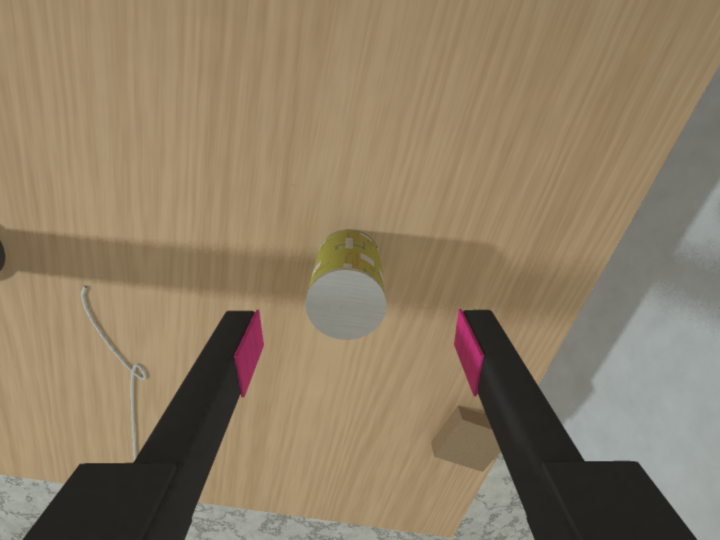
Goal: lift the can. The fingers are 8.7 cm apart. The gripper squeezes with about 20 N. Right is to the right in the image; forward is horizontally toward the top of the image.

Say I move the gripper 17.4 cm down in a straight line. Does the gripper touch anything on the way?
No
